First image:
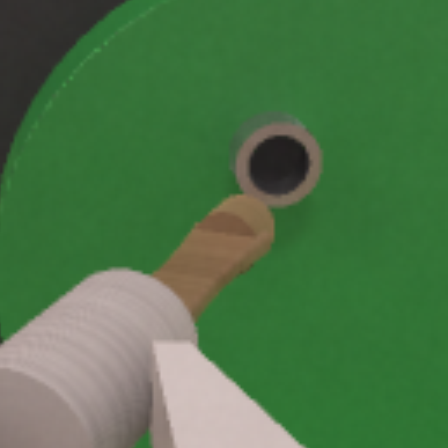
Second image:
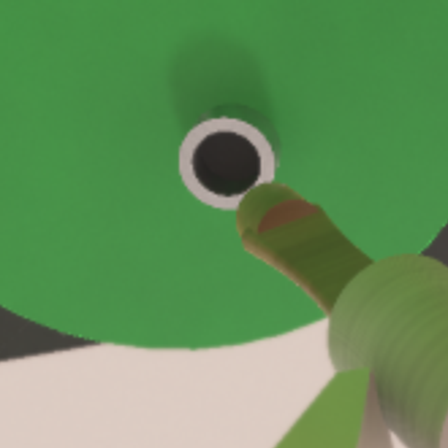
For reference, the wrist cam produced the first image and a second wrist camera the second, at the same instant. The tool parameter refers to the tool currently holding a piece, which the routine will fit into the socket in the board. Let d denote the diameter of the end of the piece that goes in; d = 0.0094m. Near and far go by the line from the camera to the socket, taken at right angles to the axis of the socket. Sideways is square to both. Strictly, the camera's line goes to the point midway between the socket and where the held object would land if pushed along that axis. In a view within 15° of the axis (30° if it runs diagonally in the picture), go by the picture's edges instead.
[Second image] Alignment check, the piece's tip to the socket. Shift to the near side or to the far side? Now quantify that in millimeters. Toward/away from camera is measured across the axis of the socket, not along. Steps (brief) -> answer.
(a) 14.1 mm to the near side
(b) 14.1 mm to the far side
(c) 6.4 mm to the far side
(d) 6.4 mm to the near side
The second image: tip at [267, 214], socket at [226, 163]
The first image: tip at [244, 225], socket at [279, 165]
Let g be the gap along the axis, d the offset away from the second image's camera, and s the offset to the right in the second image
s ≈ 8.3 mm
In the second image it looks 3.7 mm out along the axis: 0.38 g + 0.92 d - 0.04 s = 3.7
In the first image it looks 4.5 mm out along the axis: 0.37 g - 0.32 d - 0.87 s = 4.5
Solving: g = 26.1 mm, d = -6.4 mm
Answer: c
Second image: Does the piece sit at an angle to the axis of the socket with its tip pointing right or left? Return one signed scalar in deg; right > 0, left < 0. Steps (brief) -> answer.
Tip at [267, 214]
50 mm back along its center line: [426, 351]
If it were straight, that would be at [197, 397]
The difference has a component of 192.0 px right
At about 9.72 px/mm, that's 192.0 / 9.72 = 19.8 mm
Its back end leans asin(19.8 / 50) = 23° that way, so its tip points left
Answer: -23
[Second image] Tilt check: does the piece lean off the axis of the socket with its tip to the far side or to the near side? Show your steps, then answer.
Tip at [267, 214]
50 mm back along its center line: [426, 351]
If it were straight, that would be at [197, 397]
The difference has a component of 106.2 px to the near side
At about 8.73 px/mm, that's 106.2 / 8.73 = 12.2 mm
Its back end leans asin(12.2 / 50) = 14° that way, so its tip points to the far side
Answer: Far side
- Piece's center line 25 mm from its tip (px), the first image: [184, 284]
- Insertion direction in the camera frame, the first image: [-0.01, -0.21, 0.98]
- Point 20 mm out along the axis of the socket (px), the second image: [202, 213]
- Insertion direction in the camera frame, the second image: [0.09, -0.28, 0.96]
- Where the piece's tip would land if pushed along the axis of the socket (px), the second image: [292, 150]
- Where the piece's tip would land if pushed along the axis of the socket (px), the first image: [217, 168]
